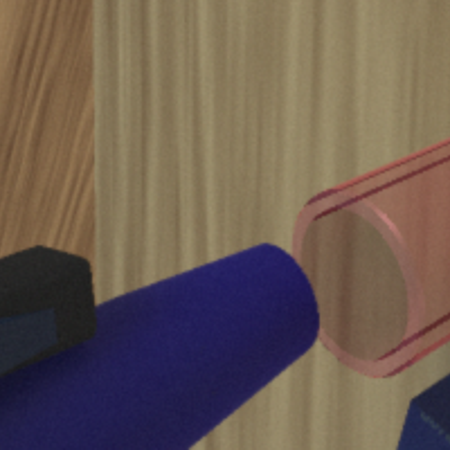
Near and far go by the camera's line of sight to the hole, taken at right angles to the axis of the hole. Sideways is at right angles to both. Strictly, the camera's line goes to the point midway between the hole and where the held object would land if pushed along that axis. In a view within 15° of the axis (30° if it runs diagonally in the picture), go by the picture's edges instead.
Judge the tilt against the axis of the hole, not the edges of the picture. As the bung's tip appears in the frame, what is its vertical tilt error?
Tip tilted up

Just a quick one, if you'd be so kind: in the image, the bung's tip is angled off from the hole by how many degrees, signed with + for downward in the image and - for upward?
-3°

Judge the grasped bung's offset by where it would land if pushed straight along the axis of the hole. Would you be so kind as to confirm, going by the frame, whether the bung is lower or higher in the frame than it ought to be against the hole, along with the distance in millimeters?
Higher, 2.2 mm

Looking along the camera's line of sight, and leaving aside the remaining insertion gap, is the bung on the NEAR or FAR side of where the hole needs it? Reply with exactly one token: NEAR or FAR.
FAR

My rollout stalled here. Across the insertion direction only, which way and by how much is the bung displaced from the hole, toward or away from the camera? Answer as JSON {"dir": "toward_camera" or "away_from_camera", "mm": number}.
{"dir": "away_from_camera", "mm": 6.0}
